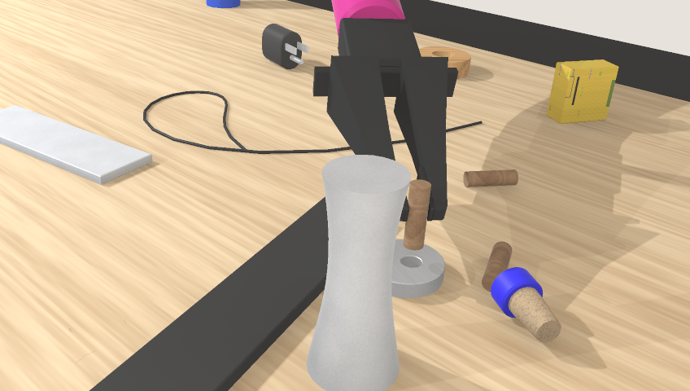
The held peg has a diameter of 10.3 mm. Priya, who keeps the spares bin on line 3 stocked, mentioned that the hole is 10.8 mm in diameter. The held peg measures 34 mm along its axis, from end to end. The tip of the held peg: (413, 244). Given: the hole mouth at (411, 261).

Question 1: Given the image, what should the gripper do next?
It's lined up and straight, so push it straight in.
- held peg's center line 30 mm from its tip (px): (419, 191)
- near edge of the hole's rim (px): (410, 267)
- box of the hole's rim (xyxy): [400, 255, 421, 267]
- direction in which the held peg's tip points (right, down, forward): [-0.05, 0.89, 0.45]
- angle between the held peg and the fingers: 72°
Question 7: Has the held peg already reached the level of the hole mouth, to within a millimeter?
no
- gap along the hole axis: 9.9 mm
